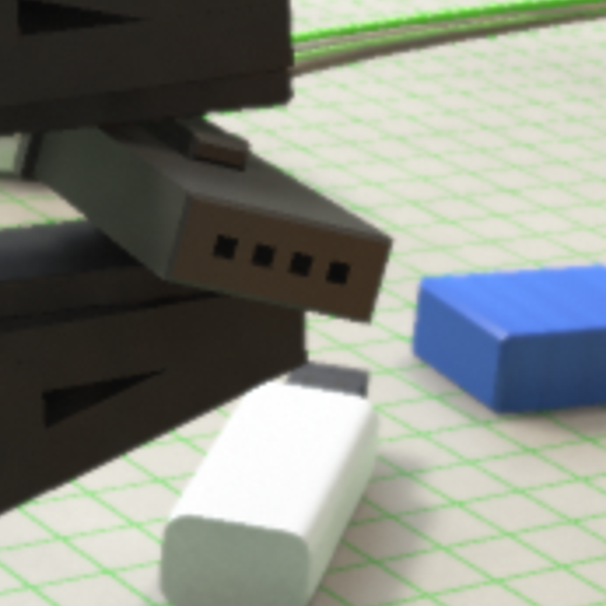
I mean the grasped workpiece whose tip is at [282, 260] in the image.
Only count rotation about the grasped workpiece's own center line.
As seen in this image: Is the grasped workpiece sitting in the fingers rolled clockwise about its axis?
Yes
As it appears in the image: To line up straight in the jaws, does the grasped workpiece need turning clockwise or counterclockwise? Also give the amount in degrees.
Counterclockwise, 19°
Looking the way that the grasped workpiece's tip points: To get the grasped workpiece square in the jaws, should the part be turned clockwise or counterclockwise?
Clockwise
